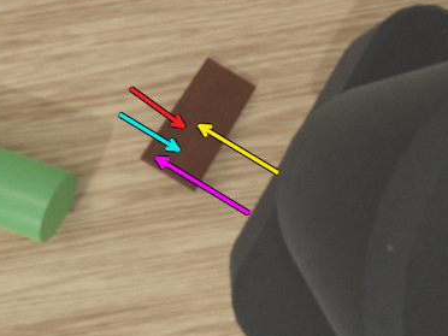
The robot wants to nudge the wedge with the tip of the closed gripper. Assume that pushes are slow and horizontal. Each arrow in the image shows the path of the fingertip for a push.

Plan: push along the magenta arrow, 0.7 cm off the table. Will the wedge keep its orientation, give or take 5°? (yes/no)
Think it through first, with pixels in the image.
The push goes from [247, 212] to [157, 158].
In the image, it goes mostly left.
The center of mass is at [193, 134].
The push's line passes below the center of mass.
Pushing left, below the center of mass, turns it clockwise.
Answer: no
